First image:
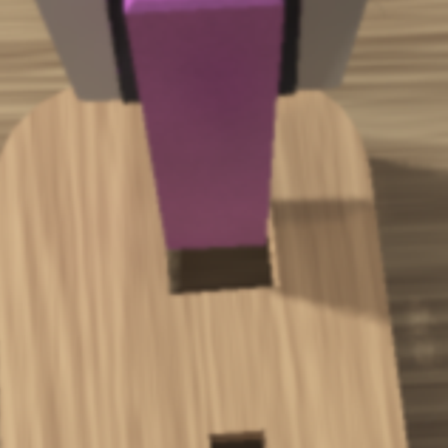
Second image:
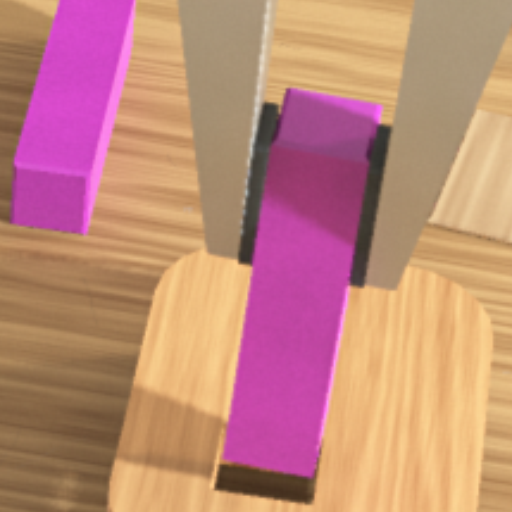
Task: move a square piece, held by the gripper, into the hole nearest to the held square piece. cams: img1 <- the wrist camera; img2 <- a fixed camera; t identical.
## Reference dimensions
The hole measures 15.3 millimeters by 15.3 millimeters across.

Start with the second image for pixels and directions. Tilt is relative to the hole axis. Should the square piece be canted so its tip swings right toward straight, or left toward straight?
Right

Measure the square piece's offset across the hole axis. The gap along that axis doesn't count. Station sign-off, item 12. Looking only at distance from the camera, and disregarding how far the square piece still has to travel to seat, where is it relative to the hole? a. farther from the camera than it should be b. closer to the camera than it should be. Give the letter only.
b

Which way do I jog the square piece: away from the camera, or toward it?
away

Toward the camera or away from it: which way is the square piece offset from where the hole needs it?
Toward

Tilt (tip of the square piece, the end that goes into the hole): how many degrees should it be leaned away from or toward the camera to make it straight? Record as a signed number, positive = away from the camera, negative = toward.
-2°

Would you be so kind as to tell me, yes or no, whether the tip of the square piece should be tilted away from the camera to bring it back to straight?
No
